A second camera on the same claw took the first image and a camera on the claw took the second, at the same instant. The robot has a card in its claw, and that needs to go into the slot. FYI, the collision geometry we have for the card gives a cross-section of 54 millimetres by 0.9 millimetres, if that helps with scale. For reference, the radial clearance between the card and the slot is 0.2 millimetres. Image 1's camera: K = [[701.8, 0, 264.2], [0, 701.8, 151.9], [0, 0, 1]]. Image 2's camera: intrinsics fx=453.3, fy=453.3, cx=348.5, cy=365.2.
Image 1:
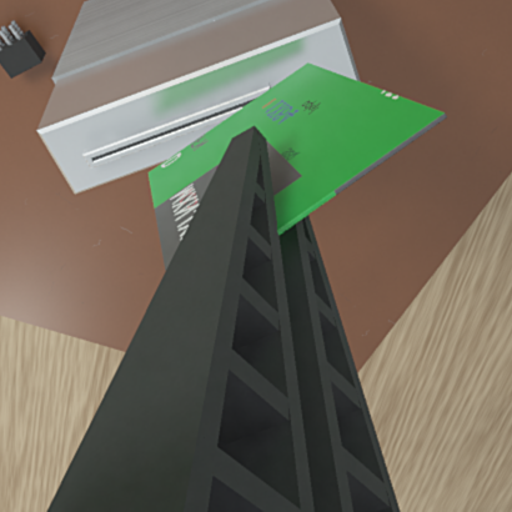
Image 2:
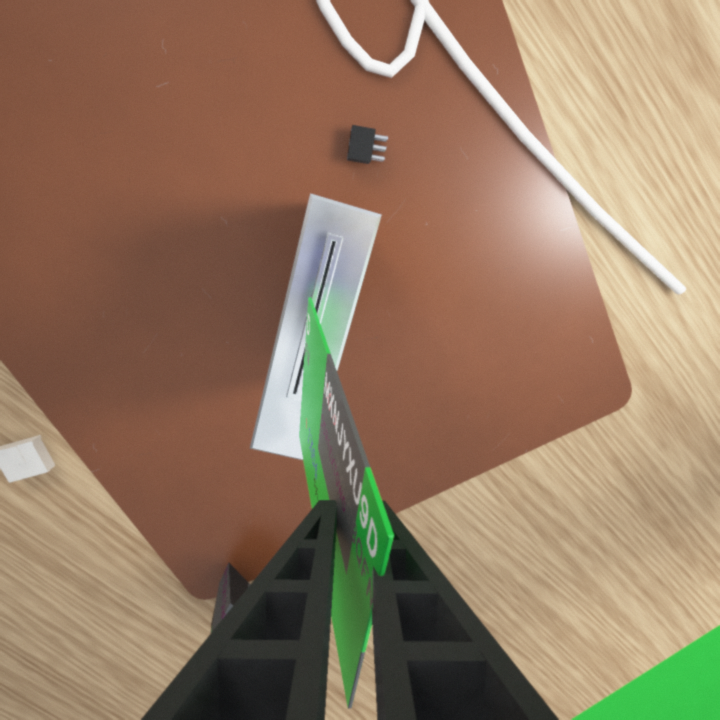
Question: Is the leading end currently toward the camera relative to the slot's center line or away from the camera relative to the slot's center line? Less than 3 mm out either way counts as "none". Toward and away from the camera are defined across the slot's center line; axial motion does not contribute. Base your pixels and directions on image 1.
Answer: Toward
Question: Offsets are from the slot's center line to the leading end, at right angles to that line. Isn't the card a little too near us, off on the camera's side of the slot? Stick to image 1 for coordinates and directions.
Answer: Yes
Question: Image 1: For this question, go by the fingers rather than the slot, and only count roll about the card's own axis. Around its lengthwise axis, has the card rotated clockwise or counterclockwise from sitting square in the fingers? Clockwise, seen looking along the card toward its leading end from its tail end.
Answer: Clockwise
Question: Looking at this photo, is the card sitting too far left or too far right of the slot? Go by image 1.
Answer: It's sitting too far right.
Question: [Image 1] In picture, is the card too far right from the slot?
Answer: Yes
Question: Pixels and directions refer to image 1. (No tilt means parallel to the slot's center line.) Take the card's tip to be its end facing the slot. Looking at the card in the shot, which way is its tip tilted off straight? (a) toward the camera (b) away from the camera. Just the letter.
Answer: b
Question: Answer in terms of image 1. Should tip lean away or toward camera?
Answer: toward
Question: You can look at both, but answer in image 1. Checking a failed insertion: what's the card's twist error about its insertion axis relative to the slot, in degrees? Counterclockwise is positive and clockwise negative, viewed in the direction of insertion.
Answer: 11°
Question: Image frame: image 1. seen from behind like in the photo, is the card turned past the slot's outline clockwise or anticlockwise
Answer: anticlockwise
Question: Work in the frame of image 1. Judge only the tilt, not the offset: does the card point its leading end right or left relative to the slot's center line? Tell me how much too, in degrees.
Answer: Left, 6°
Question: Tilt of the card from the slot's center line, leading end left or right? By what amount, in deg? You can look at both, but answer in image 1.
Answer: Left, 6°
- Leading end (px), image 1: [229, 118]
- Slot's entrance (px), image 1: [178, 128]
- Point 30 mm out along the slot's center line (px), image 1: [177, 183]
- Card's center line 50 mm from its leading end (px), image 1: [265, 159]
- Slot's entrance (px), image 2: [313, 321]
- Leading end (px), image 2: [304, 372]
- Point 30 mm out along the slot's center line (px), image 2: [310, 344]
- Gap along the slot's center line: 7.6 mm
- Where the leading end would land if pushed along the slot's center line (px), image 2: [305, 365]
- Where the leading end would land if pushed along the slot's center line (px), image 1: [227, 106]
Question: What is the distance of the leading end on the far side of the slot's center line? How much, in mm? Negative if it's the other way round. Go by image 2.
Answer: 15.9
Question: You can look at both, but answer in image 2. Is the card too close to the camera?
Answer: No.
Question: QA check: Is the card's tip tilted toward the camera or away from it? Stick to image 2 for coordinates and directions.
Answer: The tip is tilted 13° toward the camera.
